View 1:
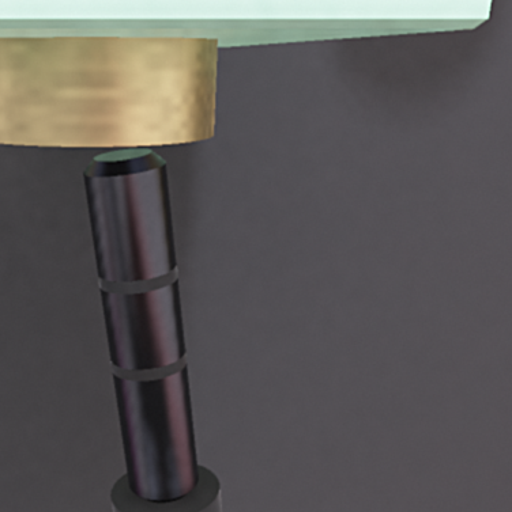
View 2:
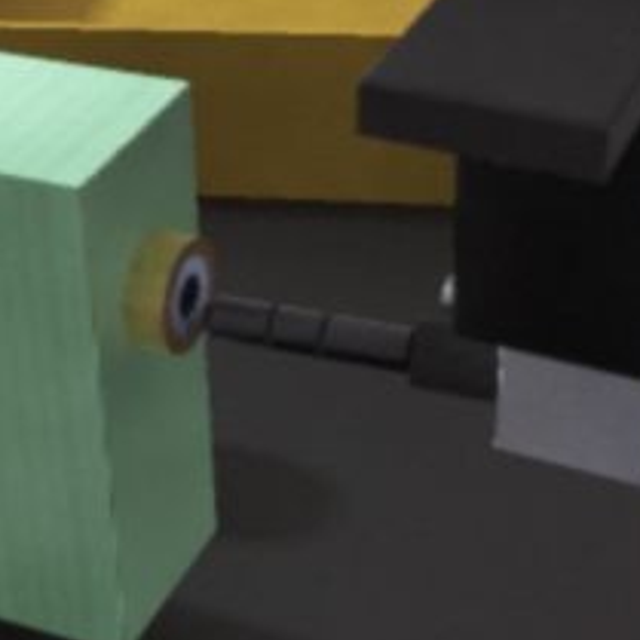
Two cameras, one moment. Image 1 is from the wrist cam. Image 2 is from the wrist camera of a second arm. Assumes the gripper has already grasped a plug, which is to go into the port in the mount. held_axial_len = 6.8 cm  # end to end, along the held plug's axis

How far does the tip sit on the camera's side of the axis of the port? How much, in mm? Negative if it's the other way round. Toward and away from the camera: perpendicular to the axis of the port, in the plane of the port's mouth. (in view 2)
-4
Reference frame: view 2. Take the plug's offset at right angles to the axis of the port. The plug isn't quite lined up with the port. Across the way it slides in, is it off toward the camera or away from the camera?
away
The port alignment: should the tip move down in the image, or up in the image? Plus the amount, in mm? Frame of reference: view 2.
2 mm up
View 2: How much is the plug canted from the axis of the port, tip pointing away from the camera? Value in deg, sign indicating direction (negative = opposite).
-8
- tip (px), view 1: (122, 154)
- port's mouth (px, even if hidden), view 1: (90, 133)
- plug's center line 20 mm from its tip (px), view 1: (152, 391)
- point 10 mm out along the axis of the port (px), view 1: (92, 273)
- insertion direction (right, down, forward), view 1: [0.00, -0.93, -0.37]
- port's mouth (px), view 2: (189, 296)
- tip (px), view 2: (209, 315)
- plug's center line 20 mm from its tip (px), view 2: (346, 339)
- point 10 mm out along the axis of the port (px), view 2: (254, 309)
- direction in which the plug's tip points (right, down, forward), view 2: [-0.95, -0.18, 0.26]
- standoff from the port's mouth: 2 mm
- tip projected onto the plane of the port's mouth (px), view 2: (197, 313)
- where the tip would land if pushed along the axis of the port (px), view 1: (122, 128)
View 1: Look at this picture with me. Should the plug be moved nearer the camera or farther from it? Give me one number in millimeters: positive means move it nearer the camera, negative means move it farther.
+4 mm
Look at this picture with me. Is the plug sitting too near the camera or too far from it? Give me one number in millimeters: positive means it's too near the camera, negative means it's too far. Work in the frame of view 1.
-4 mm
